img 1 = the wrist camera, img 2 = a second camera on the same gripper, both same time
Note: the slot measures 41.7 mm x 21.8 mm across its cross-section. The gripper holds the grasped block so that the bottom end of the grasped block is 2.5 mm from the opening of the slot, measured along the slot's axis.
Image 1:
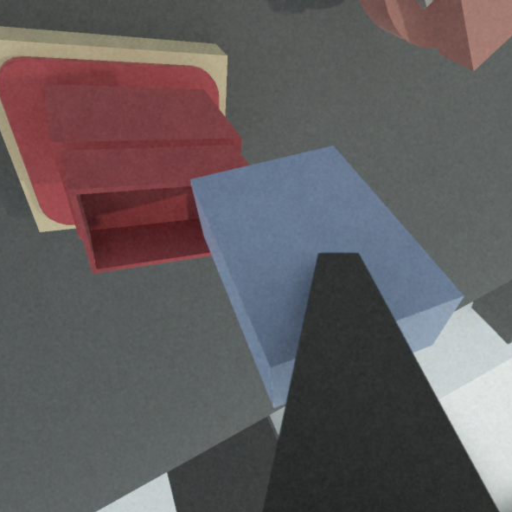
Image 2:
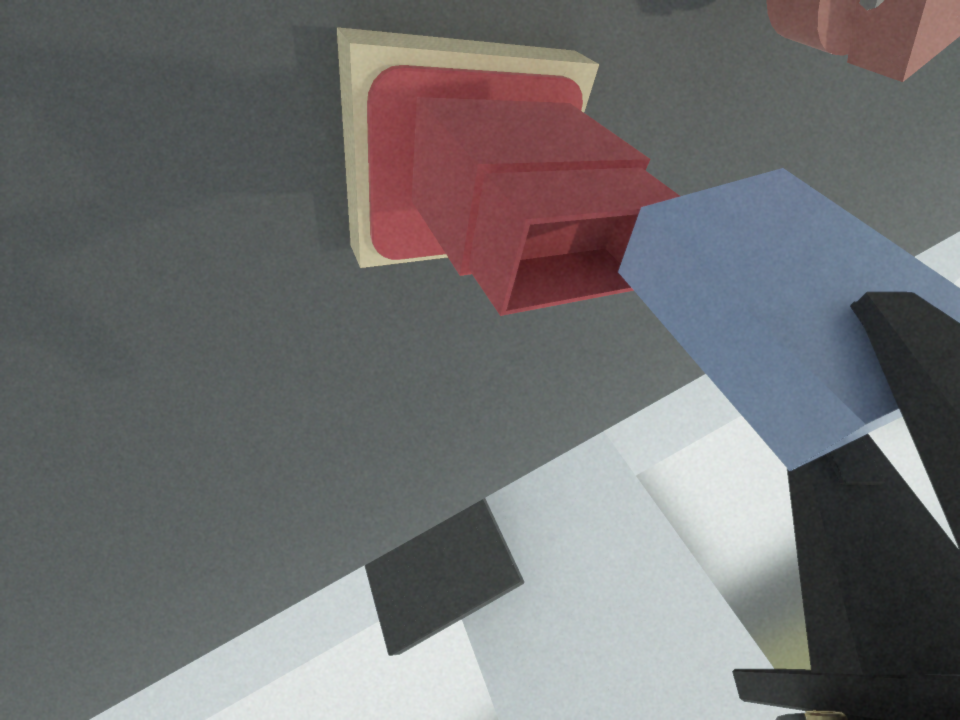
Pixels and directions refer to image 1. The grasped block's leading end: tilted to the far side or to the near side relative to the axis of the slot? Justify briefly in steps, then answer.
If it were straight, the grasped block would be seen about 39° from end-on
It's seen about 41° from end-on
Its rear end leans 41 - 39 = 2° to the far side, so its leading end points to the near side
Answer: Near side
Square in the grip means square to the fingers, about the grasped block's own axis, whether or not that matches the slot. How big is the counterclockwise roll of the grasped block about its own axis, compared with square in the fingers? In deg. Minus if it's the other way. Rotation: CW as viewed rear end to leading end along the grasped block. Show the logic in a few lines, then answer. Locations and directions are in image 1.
Across its leading end, its midline runs from (197, 209) to (329, 175)
Square in the fingers, that would run from (197, 209) to (329, 175)
So it's rolled about 0°
Answer: 0
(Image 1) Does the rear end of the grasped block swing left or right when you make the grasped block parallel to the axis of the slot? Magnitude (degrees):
3° right
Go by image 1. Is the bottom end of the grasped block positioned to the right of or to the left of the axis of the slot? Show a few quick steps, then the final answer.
Leading end at (266, 191), slot at (175, 225)
Gap along the axis ≈ 2.5 mm
Pushed straight in, it lands at (262, 187)
Its miss has a component of 95.2 px right
Scale that way ≈ 3.75 px/mm
Offset = 95.2 / 3.75 = 25.4 mm
Answer: Right
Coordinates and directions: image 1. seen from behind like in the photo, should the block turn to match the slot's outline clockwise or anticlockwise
clockwise
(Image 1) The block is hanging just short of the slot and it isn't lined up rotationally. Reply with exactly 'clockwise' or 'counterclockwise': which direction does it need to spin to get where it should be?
clockwise
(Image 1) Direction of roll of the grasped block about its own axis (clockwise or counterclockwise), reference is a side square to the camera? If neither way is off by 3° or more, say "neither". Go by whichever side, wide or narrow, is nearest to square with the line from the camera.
Clockwise
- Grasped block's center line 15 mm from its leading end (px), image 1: (288, 227)
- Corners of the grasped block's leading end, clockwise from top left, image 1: (189, 179), (333, 145), (327, 201), (203, 235)
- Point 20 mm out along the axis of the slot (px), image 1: (196, 275)
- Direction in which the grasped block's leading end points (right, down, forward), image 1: [-0.38, -0.76, 0.53]
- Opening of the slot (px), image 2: (595, 260)
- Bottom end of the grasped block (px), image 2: (697, 221)
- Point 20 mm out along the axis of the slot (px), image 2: (652, 317)
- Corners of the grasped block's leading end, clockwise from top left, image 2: (641, 207), (782, 167), (742, 232), (618, 271)
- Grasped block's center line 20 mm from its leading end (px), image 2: (761, 278)
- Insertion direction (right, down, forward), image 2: [-0.41, -0.71, 0.57]
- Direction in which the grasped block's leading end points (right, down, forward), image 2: [-0.38, -0.76, 0.53]
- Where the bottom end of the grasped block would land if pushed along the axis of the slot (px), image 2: (690, 215)
